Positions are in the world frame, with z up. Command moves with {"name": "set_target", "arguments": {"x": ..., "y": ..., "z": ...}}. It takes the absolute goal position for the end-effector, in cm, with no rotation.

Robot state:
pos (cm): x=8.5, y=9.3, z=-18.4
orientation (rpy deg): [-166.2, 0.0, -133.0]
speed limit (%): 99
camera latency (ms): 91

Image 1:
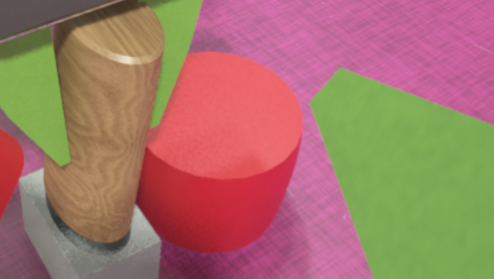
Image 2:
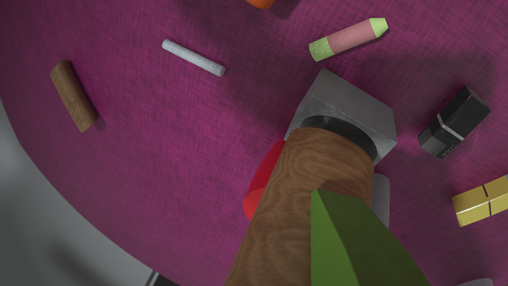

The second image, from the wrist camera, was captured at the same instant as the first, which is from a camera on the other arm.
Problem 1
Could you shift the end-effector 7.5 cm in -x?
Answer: {"name": "set_target", "arguments": {"x": 1.0, "y": 9.3, "z": -18.4}}
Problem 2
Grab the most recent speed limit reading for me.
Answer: 99%
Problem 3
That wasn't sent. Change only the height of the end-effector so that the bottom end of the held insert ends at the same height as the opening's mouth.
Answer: {"name": "set_target", "arguments": {"x": 8.5, "y": 9.3, "z": -19.5}}
